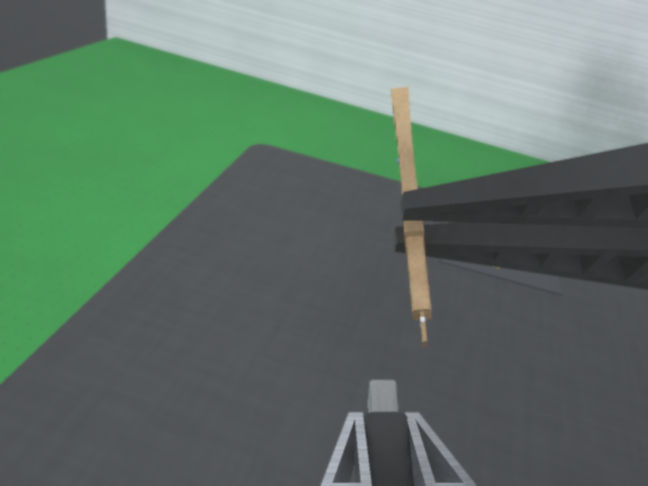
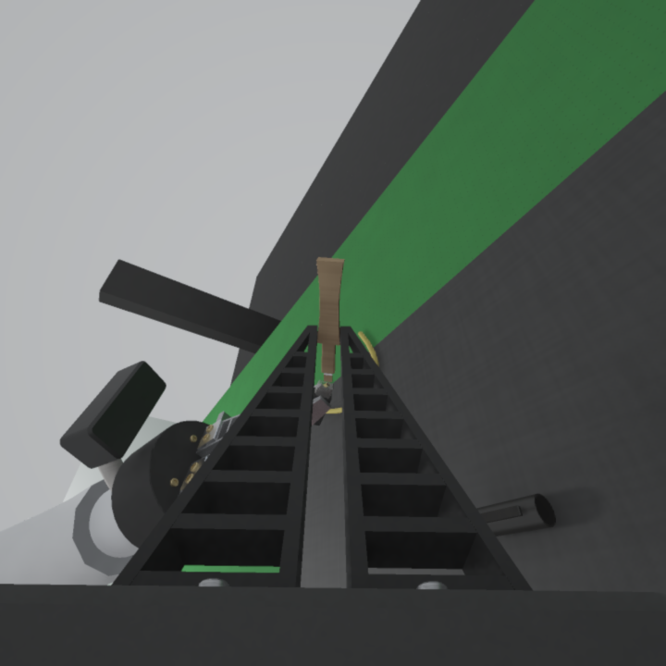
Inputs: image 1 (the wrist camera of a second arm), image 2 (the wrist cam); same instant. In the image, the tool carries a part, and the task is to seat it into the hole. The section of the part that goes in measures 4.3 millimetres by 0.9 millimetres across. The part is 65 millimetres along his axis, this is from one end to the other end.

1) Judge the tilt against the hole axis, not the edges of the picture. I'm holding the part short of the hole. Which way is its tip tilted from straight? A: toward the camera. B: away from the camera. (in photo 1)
B
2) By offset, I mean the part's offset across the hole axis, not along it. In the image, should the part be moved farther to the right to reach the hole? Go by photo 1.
No
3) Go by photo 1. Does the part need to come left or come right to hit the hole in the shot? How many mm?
Left, 9.7 mm
